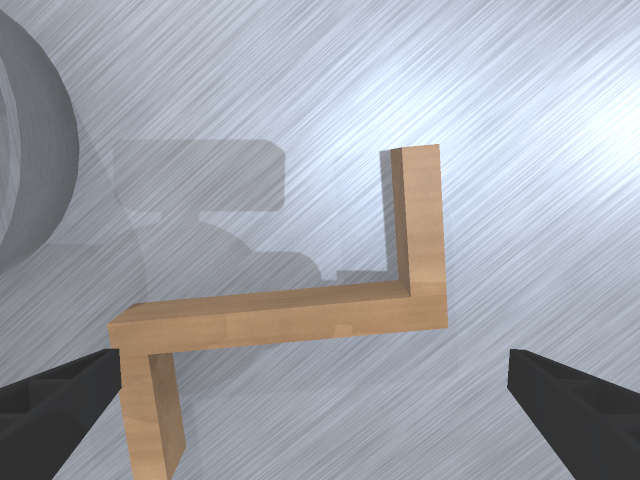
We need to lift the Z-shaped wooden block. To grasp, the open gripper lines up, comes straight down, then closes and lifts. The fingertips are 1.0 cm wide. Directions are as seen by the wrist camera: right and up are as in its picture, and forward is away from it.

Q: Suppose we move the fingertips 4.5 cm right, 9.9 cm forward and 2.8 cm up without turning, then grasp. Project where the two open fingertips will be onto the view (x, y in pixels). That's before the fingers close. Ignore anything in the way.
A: (315, 244) and (520, 244)

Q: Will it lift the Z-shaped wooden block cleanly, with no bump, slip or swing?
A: Yes

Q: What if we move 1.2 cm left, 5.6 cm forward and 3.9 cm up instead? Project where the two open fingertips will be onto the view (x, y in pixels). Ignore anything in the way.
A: (154, 215) and (411, 216)

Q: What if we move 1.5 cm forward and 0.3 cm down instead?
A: (144, 363) and (486, 363)

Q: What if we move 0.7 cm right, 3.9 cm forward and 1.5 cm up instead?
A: (193, 286) and (480, 286)

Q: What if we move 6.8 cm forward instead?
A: (196, 319) and (436, 319)

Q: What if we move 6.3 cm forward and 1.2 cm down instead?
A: (193, 353) and (440, 353)

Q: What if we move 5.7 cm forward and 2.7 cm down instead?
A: (188, 399) and (444, 399)

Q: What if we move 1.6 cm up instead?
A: (120, 299) and (508, 299)
